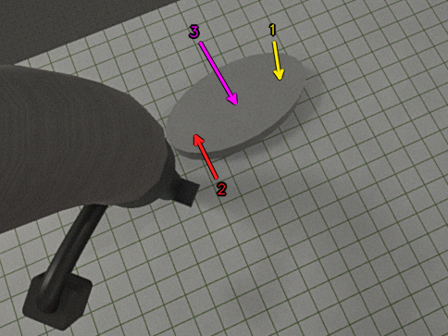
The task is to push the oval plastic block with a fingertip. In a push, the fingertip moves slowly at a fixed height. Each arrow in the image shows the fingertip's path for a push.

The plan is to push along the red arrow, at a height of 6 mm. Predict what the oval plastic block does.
It slides, and turns clockwise by about 20° (seen from above).
